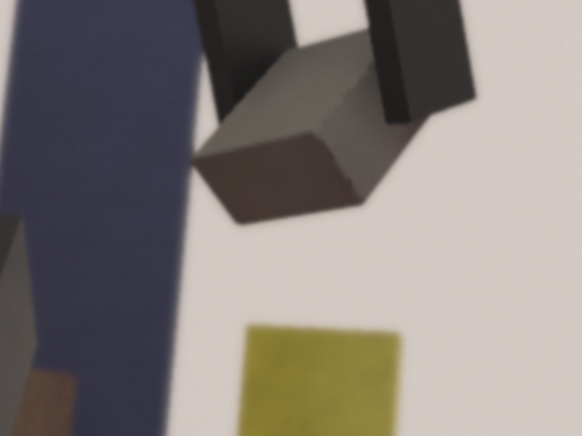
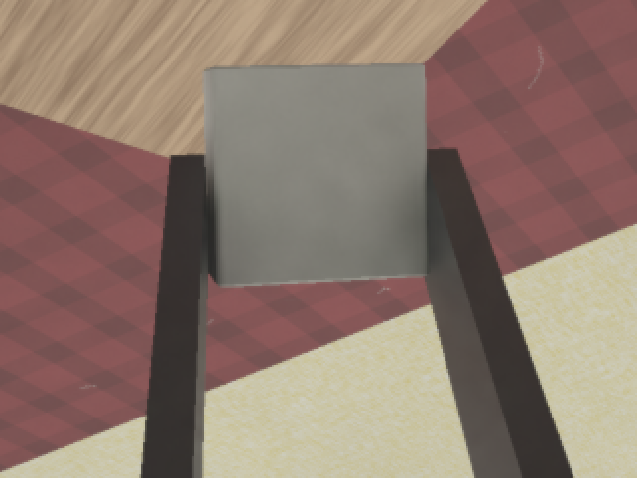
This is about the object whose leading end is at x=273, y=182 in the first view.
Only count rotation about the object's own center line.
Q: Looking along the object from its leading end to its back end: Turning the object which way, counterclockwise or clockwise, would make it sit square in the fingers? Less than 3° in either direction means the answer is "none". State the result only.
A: clockwise
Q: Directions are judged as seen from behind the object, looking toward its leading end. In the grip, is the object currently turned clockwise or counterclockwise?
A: clockwise
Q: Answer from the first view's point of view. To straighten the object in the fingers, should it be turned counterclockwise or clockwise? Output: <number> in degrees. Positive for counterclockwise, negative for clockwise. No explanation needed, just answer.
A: -7
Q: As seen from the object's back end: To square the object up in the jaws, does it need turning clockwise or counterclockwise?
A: counterclockwise
